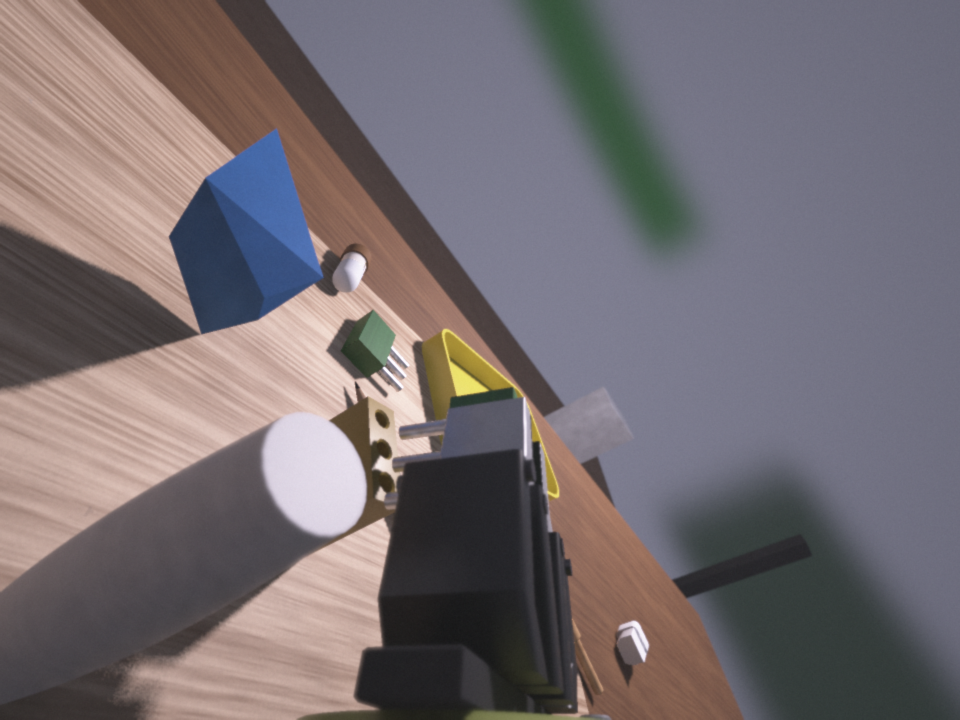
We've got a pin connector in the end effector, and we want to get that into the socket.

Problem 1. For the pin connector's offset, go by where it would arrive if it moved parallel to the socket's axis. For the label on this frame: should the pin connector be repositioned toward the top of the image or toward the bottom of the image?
Top

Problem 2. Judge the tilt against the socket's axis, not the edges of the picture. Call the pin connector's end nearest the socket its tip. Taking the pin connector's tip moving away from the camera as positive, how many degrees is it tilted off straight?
-5°

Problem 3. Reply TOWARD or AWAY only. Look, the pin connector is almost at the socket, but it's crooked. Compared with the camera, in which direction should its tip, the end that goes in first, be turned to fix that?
AWAY

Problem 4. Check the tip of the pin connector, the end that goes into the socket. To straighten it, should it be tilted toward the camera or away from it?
Away from it

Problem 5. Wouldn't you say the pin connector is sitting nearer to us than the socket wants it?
Yes

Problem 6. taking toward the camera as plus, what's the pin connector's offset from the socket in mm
+5.0 mm

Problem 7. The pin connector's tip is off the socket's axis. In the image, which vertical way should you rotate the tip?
Down

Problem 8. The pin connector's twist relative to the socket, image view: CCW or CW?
CW

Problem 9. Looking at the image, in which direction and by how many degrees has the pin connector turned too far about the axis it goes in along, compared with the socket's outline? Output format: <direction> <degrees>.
clockwise 9

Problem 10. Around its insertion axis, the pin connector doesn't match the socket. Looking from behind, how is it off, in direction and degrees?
Clockwise by 9°
